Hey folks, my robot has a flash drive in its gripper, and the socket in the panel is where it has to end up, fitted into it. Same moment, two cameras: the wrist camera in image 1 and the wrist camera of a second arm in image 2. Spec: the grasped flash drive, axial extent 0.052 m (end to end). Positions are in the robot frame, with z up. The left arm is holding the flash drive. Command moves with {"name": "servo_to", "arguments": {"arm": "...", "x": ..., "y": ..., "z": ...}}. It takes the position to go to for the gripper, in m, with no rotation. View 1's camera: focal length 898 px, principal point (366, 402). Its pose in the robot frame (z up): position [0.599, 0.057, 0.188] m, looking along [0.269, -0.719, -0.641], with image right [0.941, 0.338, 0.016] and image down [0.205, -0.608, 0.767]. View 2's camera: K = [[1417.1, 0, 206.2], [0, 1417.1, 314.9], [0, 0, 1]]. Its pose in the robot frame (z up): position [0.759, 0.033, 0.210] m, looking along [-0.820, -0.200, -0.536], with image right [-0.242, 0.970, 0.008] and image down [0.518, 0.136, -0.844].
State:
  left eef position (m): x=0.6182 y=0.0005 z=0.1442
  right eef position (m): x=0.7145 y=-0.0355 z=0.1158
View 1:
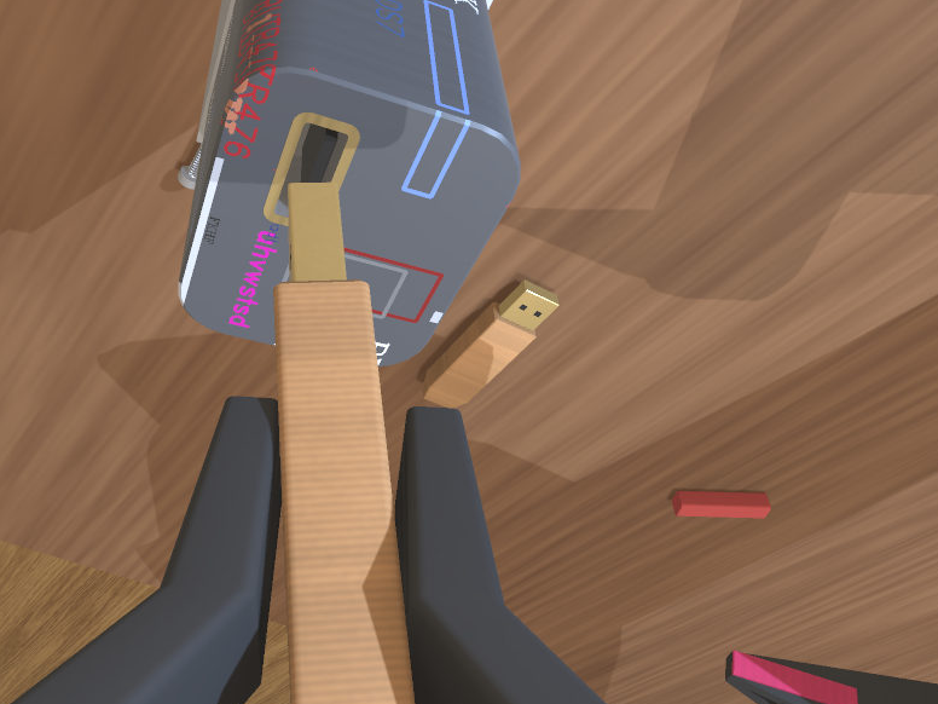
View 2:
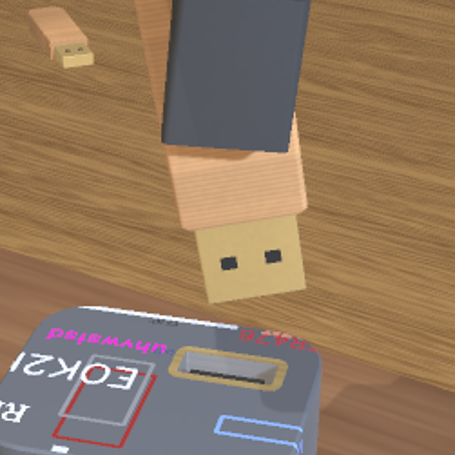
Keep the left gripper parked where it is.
{"name": "servo_to", "arguments": {"arm": "left", "x": 0.6182, "y": 0.0005, "z": 0.1442}}
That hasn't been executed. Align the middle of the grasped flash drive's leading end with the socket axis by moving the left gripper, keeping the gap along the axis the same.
{"name": "servo_to", "arguments": {"arm": "left", "x": 0.6187, "y": -0.0027, "z": 0.1442}}
